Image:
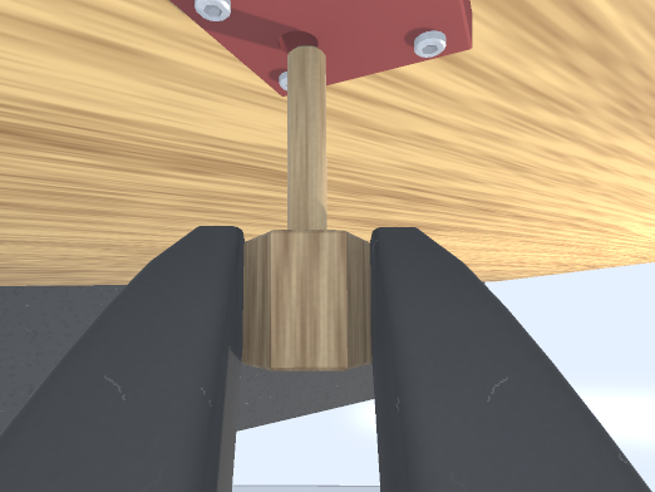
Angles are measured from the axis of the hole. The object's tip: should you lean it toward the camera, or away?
toward
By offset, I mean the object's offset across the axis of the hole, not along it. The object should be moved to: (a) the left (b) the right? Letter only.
a
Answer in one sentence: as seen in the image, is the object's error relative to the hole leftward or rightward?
Its error is rightward.
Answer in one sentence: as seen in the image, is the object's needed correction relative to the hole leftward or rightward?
Its needed correction is leftward.
